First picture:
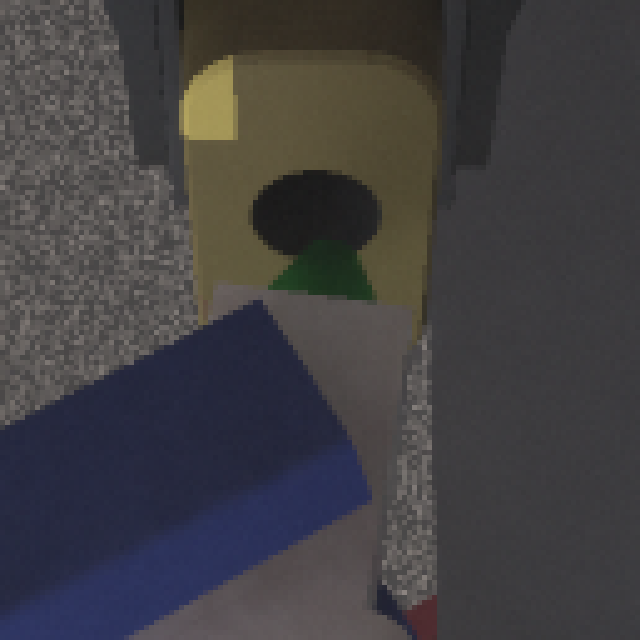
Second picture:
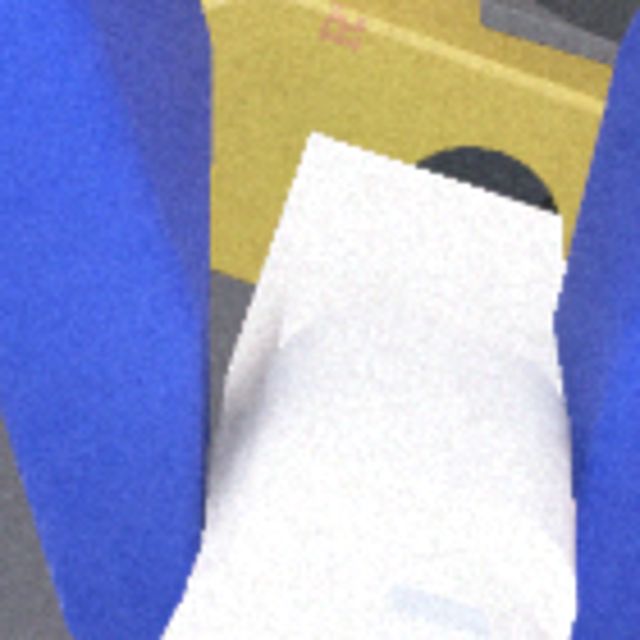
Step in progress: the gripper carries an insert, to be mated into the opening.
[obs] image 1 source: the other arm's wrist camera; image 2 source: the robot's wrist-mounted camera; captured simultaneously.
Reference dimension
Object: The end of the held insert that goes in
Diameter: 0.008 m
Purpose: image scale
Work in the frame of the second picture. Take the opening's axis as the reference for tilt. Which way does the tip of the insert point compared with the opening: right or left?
Left

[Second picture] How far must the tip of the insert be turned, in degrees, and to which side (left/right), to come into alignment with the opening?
3.9 degrees, right

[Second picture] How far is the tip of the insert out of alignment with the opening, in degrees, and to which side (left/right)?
3.9 degrees, left

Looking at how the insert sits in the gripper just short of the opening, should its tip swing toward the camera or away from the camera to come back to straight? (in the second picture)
Its tip should swing 8.2° toward the camera.

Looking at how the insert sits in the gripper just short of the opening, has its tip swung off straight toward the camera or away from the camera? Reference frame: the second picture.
Its tip has swung 8.2° away from the camera.

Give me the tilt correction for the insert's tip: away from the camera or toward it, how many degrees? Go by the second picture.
Toward the camera, 8.2°

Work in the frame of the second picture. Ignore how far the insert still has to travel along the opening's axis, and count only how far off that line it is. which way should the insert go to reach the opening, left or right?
right

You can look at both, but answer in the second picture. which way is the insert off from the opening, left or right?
left

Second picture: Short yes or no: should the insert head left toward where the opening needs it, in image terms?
No
